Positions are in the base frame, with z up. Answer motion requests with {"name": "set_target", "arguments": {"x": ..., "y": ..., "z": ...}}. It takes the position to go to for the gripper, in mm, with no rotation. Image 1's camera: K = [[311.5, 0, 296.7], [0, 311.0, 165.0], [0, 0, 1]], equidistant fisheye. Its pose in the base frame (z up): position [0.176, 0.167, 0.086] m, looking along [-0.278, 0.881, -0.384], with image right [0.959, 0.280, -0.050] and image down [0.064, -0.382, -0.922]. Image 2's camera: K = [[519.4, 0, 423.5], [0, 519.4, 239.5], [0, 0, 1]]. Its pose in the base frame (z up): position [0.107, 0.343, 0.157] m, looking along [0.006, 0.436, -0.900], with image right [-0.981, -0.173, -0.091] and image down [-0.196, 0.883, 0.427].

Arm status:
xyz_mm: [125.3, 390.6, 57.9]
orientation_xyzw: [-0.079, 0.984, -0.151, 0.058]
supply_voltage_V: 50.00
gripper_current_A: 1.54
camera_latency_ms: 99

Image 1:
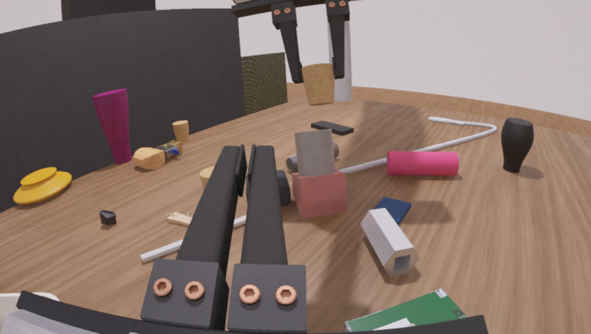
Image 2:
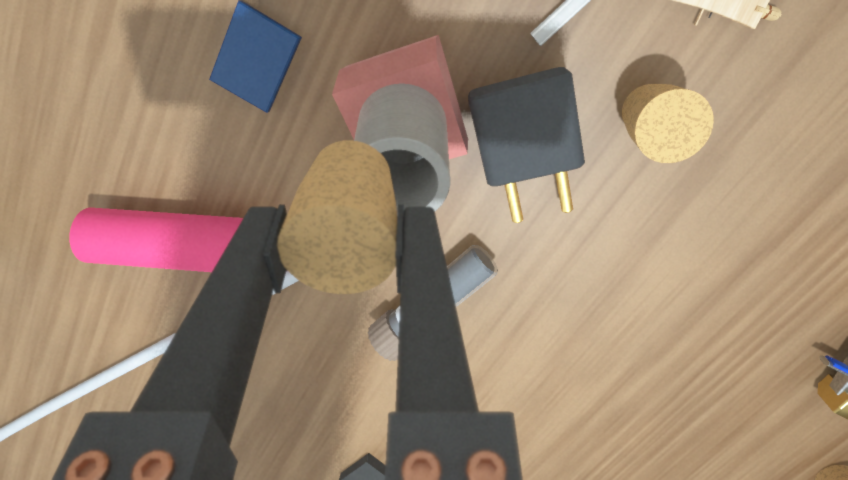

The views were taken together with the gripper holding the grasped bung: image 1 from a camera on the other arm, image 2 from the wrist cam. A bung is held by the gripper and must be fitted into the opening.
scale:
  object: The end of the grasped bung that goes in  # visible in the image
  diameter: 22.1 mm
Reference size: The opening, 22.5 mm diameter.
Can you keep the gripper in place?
{"name": "set_target", "arguments": {"x": 125.3, "y": 390.6, "z": 57.9}}
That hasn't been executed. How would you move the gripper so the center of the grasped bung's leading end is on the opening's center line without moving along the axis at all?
{"name": "set_target", "arguments": {"x": 113.2, "y": 404.1, "z": 52.7}}
